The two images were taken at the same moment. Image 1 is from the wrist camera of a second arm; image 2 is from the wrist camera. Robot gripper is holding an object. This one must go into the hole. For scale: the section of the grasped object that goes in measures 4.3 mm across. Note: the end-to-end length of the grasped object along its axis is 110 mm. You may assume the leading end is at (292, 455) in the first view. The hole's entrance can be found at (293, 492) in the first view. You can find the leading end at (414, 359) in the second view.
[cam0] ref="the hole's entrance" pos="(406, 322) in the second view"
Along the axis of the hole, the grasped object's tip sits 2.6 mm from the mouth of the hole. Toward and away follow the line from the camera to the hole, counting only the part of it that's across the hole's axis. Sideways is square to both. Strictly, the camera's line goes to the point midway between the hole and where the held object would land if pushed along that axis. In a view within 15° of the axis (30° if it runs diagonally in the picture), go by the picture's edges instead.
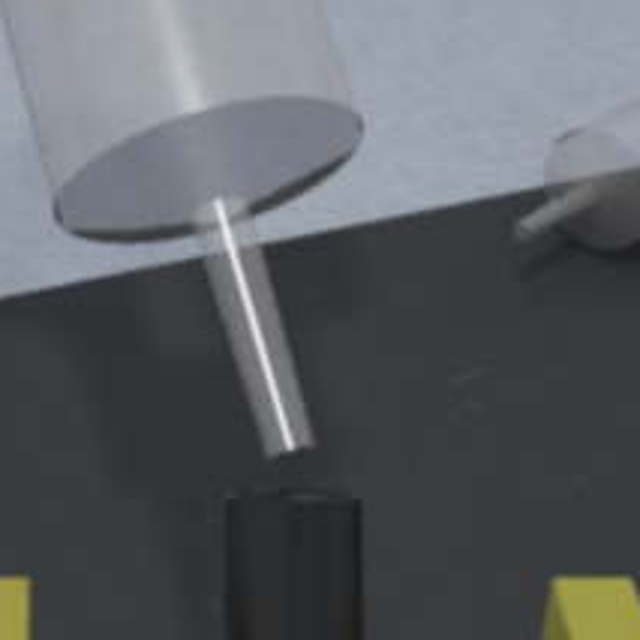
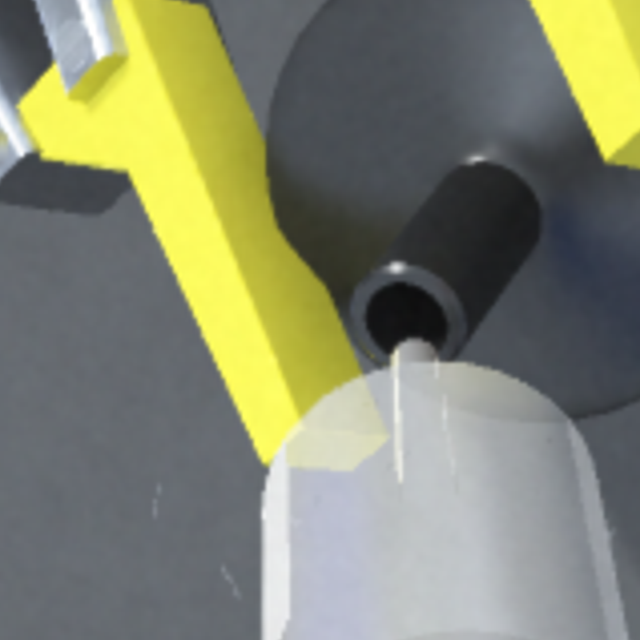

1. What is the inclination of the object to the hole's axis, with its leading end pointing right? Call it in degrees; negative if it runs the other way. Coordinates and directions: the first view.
16
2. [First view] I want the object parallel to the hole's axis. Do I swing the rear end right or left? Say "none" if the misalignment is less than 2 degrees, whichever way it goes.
right
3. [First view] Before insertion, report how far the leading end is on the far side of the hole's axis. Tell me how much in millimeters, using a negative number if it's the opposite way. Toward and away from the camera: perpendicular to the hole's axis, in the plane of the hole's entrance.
2
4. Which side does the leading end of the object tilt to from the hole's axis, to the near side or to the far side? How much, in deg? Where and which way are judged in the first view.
near side, 15 degrees
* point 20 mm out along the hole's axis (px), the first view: (293, 209)
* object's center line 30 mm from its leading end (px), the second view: (436, 566)
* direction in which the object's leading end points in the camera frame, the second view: [-0.01, -0.59, 0.80]
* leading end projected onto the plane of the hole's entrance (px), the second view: (425, 344)
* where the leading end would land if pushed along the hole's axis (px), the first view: (292, 491)
